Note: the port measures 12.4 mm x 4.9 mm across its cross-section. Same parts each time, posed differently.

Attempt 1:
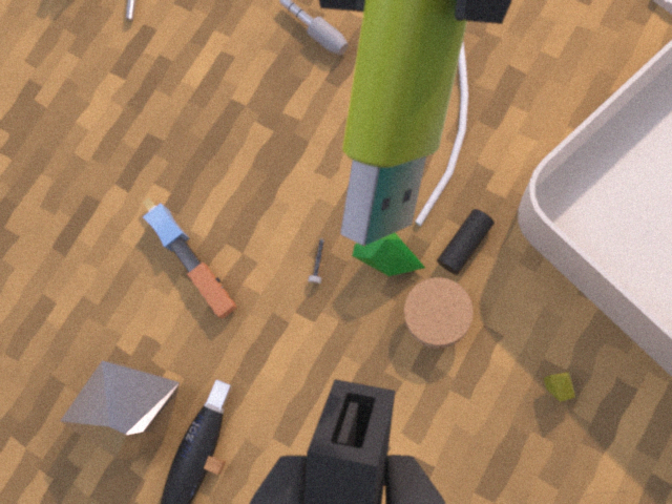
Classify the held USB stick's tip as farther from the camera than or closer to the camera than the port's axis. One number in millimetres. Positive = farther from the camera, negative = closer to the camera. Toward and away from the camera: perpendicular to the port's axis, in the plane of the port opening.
5.6
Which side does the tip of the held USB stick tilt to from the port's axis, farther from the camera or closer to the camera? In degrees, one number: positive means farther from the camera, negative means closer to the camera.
0
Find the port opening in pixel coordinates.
(354, 418)
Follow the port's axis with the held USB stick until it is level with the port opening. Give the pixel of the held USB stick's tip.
(361, 396)
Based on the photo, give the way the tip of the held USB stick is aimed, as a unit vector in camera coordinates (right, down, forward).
[-0.14, 0.88, 0.45]
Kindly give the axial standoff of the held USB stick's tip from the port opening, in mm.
30.2 mm

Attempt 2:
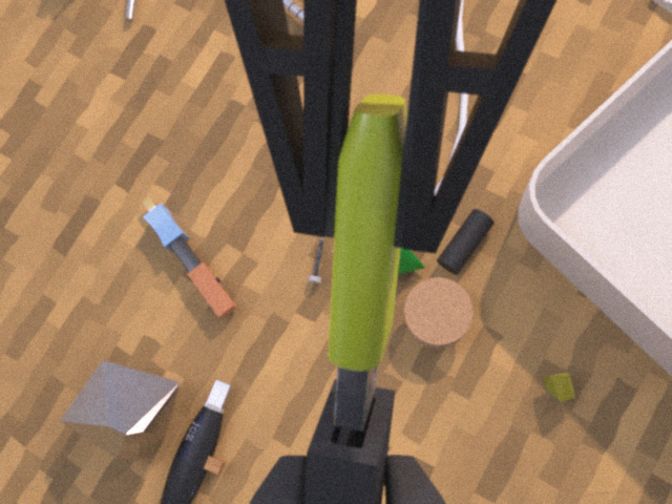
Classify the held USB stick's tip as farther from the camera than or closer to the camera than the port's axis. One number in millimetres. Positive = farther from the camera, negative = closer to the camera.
0.2
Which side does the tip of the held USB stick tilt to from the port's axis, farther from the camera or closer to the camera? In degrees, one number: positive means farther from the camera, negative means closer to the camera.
0
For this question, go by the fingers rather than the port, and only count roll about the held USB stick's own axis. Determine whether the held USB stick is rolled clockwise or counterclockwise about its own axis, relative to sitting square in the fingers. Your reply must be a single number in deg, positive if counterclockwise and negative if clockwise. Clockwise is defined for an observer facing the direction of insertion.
0
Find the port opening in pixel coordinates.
(354, 418)
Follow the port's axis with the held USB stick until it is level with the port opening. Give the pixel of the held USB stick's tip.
(354, 418)
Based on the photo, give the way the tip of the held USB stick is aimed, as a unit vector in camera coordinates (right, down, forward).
[-0.05, 0.90, 0.44]
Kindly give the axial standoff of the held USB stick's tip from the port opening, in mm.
2.7 mm

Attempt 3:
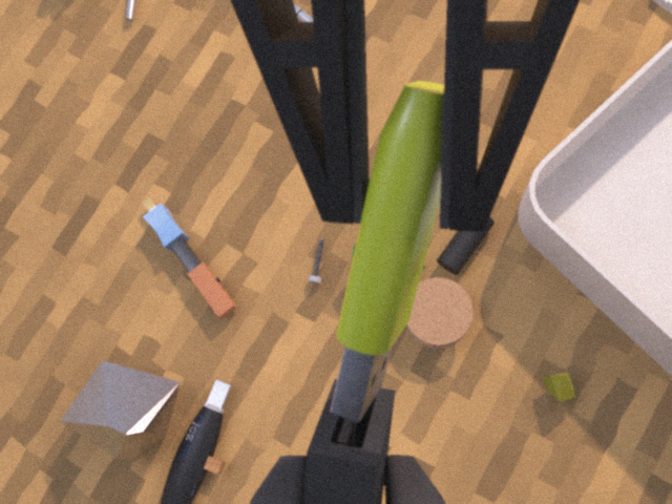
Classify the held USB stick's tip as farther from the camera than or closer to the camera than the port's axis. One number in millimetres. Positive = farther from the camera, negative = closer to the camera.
-1.7
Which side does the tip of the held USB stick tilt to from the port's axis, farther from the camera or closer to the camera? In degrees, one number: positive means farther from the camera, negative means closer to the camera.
-5
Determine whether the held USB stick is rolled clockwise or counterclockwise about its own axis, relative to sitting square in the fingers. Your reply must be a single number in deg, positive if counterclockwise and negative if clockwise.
-8
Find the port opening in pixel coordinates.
(354, 418)
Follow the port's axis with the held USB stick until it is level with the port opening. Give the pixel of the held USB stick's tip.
(354, 426)
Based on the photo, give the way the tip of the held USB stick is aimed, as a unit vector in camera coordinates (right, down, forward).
[-0.19, 0.91, 0.36]
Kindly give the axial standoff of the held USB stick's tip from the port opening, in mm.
5.4 mm

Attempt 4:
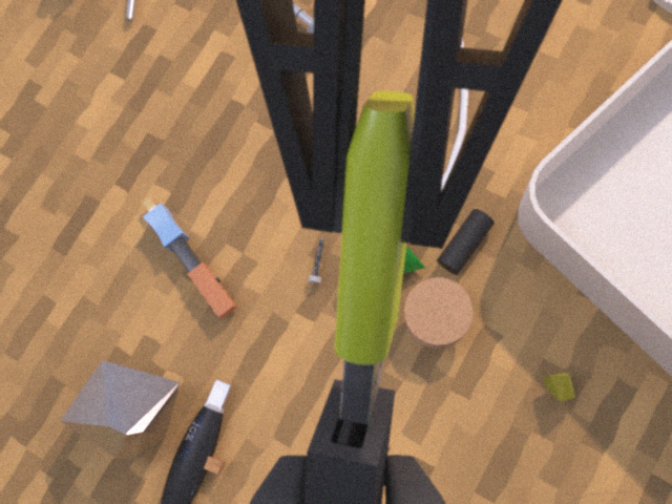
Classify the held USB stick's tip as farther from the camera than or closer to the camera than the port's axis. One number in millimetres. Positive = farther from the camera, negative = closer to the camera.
1.5
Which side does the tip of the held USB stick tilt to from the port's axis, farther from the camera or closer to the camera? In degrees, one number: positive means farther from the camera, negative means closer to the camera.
0
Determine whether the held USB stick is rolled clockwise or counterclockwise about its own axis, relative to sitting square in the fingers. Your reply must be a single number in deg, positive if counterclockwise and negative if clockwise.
0
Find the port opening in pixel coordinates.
(354, 418)
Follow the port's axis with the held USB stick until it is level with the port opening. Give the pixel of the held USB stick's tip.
(359, 413)
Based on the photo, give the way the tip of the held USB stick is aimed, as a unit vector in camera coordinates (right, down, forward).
[-0.06, 0.90, 0.44]
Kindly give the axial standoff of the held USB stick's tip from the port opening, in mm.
3.0 mm

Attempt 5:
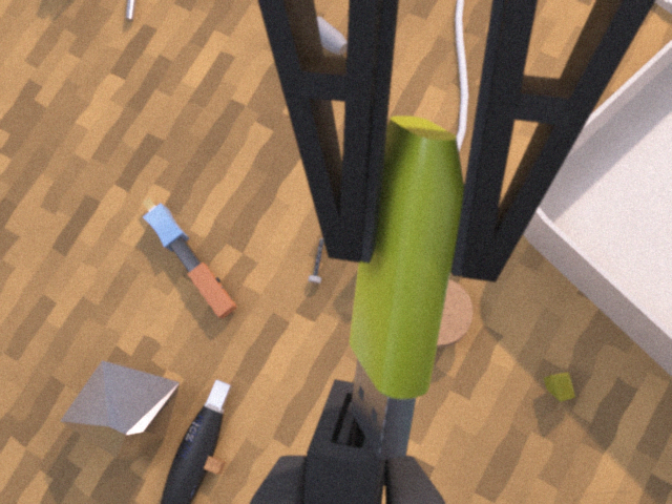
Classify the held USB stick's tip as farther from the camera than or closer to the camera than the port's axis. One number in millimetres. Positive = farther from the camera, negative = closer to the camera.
-3.5
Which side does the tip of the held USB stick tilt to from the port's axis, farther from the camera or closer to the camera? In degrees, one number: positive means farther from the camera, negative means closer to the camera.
-2
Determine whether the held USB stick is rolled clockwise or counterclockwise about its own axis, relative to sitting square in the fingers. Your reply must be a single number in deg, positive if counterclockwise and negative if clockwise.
30
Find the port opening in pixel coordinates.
(354, 418)
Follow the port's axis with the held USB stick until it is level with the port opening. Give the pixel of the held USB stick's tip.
(376, 436)
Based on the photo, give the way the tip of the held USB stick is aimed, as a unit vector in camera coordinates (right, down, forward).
[-0.09, 0.91, 0.41]
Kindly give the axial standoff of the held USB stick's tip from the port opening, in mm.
0.9 mm
